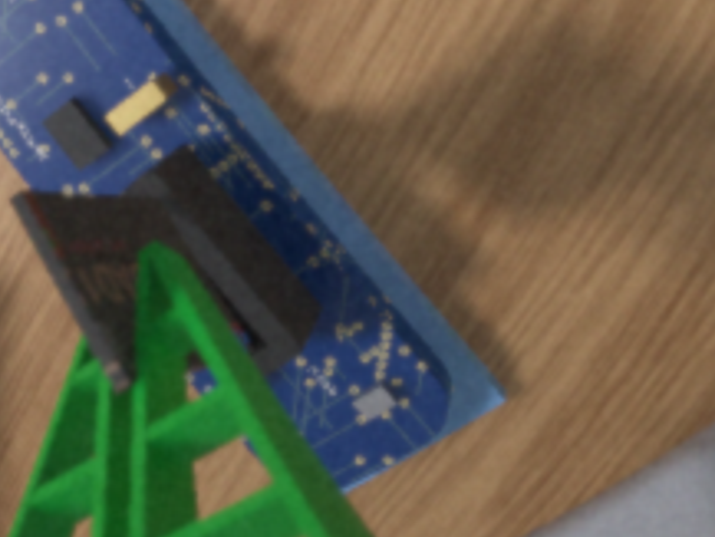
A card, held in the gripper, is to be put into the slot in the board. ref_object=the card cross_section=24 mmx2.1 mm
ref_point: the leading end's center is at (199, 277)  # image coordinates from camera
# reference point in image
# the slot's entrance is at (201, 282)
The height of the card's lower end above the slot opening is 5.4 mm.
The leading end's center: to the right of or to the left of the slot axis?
right
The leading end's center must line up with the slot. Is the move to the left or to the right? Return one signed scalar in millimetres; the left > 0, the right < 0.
1.4
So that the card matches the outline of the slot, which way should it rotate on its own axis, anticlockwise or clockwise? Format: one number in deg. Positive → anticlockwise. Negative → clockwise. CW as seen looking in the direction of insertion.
-1
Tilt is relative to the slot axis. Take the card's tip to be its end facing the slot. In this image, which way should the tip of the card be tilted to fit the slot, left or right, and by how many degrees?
Left, 9 degrees
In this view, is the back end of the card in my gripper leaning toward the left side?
Yes
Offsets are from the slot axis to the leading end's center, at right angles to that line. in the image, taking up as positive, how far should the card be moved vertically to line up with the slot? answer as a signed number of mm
-3.4 mm
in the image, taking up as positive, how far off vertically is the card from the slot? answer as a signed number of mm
+3.4 mm
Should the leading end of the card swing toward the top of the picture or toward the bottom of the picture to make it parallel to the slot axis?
up
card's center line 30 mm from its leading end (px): (76, 288)
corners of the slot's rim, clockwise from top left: (134, 217), (151, 204), (268, 345), (250, 356)
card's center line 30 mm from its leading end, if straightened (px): (114, 386)
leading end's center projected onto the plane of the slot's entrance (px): (211, 261)
